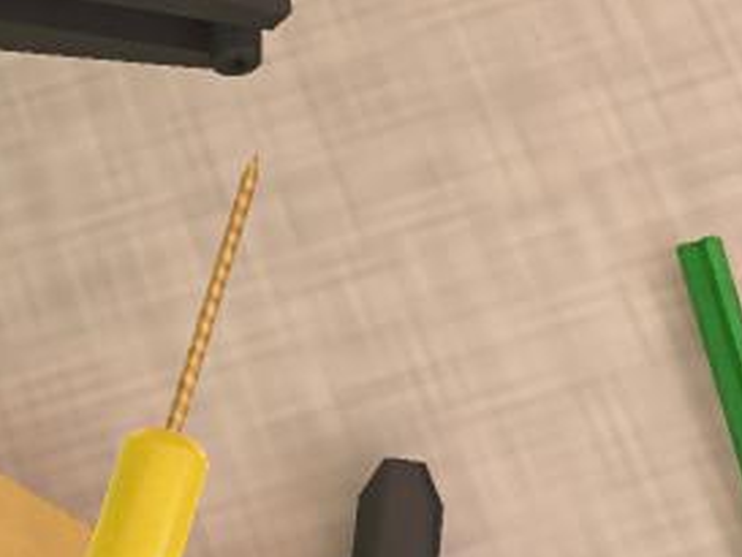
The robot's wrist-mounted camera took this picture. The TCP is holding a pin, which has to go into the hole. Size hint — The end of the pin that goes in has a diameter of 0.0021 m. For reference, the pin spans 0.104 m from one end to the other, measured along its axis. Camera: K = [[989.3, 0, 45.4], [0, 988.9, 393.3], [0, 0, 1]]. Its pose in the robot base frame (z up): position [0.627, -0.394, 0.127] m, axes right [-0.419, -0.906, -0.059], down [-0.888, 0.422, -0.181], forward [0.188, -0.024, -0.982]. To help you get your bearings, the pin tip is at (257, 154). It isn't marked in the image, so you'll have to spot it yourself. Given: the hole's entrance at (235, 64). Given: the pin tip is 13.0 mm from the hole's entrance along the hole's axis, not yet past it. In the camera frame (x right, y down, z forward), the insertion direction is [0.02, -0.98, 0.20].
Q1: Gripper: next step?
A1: Swing the pin's tail end 16° right and 4° farther from the camera, pivoting on its leading end. Move the pin 2.5 mm left. Then slide it straight in.
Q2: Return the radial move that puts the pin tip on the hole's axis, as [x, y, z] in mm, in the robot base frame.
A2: [1.1, 2.3, -0.3]
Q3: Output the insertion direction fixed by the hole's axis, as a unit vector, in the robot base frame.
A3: [0.90, -0.44, -0.02]
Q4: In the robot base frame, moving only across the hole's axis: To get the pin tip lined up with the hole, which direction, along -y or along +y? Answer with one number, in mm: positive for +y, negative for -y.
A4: 2.3
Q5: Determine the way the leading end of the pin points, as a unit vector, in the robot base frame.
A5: [0.73, -0.68, -0.05]
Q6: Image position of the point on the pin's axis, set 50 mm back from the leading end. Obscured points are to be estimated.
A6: (145, 519)
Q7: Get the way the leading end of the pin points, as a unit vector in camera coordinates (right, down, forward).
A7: [0.31, -0.93, 0.20]
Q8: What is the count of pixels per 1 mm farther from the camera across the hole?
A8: 3.9
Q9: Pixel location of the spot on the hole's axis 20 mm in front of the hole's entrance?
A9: (238, 205)
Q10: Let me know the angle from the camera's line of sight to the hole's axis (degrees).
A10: 60°
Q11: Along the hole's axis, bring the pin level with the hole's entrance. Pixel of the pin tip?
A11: (255, 63)
